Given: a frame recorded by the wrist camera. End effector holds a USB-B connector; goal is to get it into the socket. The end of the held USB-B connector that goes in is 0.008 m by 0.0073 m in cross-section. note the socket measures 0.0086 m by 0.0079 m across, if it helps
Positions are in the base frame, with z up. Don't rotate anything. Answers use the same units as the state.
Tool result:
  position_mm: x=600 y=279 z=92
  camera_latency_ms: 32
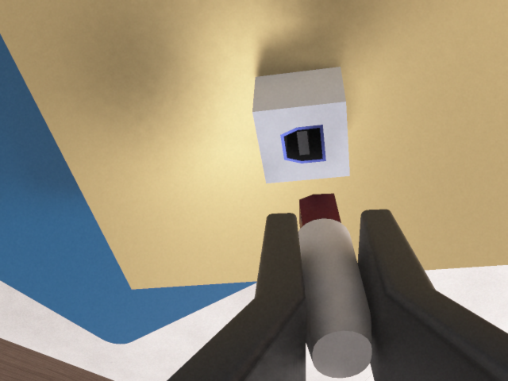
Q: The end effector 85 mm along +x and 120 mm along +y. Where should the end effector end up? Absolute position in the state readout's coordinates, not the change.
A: x=685 y=399 z=92
